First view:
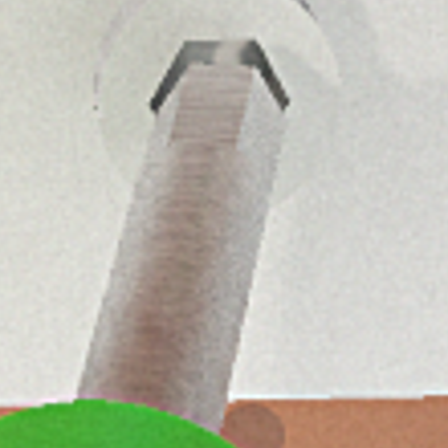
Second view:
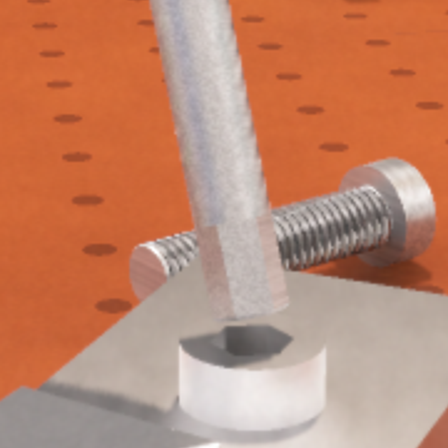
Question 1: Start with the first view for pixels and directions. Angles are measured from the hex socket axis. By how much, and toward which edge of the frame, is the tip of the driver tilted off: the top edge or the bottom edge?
18° toward the top edge
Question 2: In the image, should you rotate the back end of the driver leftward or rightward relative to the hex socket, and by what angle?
Rightward, 11°
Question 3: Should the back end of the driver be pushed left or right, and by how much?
Right, 11°
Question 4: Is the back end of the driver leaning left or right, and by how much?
Left, 11°
